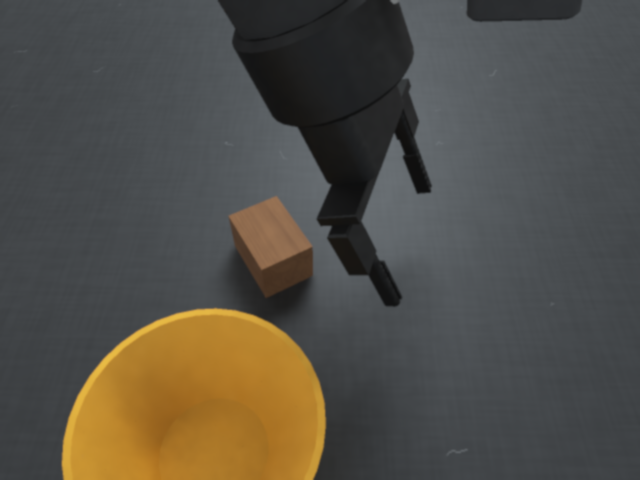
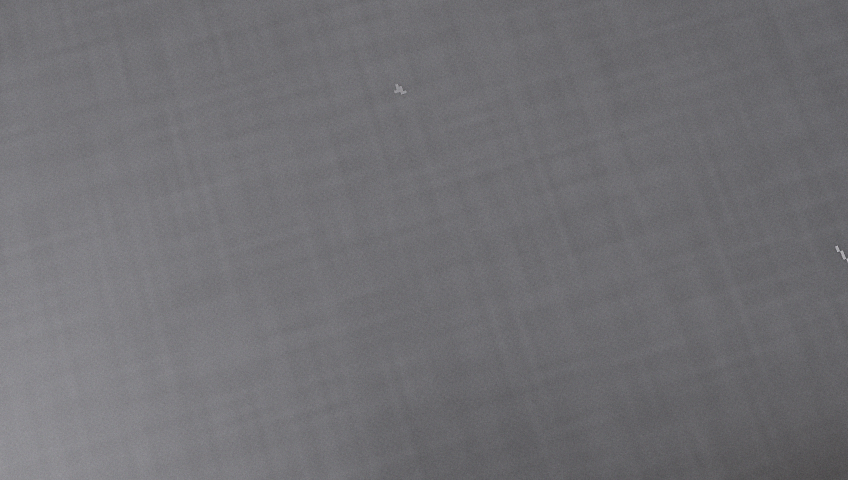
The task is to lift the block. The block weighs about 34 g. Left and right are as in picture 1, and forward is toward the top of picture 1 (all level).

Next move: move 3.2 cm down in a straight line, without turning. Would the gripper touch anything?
No
